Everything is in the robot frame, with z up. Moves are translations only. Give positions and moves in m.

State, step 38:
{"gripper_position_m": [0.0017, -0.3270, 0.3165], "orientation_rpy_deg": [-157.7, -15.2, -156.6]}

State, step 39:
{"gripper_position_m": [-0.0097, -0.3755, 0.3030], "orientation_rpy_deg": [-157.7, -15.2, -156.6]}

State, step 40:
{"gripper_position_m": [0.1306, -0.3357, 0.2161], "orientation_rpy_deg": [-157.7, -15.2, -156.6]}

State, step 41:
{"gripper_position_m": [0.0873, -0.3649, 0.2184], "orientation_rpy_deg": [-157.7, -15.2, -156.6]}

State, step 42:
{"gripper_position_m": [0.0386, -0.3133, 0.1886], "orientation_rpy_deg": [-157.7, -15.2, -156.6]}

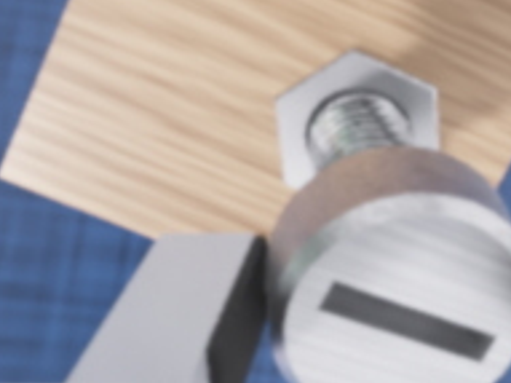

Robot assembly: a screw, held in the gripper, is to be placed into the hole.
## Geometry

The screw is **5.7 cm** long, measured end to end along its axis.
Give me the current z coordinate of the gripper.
0.1886

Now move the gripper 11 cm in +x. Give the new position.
[0.1486, -0.3133, 0.1886]

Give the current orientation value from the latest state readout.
[-157.7, -15.2, -156.6]

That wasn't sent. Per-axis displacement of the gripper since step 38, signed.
[0.0369, 0.0137, -0.1279]
